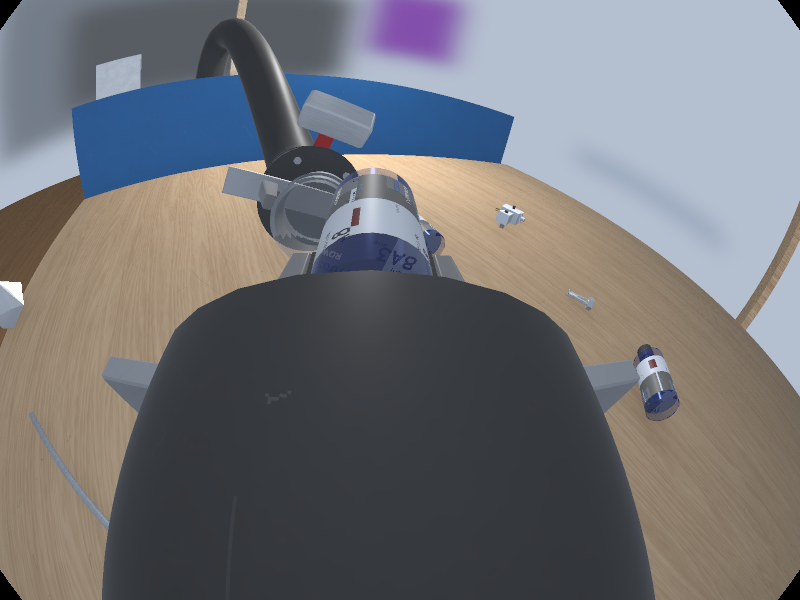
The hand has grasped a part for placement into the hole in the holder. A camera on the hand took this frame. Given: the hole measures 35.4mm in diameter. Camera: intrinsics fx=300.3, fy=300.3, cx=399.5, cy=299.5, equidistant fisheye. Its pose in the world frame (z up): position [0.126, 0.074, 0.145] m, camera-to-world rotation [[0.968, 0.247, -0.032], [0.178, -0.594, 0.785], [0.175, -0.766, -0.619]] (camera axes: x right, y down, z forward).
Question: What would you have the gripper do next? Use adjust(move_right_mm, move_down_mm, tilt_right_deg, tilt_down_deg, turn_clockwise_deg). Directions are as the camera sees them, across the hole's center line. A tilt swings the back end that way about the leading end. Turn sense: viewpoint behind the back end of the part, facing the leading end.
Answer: adjust(-25.0, 8.5, 8, -17, 0)

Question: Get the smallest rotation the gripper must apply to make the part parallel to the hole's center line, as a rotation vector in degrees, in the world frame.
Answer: [-18, -5, 6]

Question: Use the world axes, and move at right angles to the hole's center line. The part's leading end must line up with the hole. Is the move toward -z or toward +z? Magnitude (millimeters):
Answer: 11.2 mm -z

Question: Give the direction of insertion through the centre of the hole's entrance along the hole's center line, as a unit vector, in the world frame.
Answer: [-0.34, 0.91, -0.25]

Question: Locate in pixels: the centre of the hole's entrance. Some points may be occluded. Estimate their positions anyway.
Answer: (313, 221)

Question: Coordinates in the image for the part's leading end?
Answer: (373, 204)

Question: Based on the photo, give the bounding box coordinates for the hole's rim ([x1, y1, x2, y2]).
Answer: [274, 182, 352, 258]

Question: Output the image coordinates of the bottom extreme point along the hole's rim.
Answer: (316, 258)

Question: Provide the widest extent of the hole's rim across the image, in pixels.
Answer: 78

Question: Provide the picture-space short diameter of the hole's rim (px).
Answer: 76

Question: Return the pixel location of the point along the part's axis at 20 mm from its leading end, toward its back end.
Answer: (372, 229)

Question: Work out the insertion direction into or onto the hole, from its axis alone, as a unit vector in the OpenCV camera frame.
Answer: [-0.21, -0.43, 0.88]

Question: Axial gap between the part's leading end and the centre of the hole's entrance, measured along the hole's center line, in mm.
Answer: Hard to tell from nearly end-on: about 17 to 31 mm. A look from the side would settle it.

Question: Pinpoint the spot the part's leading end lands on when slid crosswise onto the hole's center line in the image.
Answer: (310, 230)

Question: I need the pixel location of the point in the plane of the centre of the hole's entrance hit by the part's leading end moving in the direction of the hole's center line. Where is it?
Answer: (368, 198)
